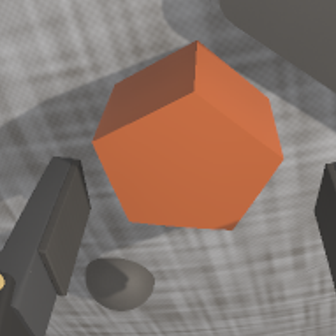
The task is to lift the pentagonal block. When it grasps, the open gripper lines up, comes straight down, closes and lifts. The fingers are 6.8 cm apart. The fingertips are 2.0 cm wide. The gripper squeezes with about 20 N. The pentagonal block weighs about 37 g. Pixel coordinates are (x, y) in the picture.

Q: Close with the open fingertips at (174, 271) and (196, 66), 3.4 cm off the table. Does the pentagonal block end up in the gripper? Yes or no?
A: No
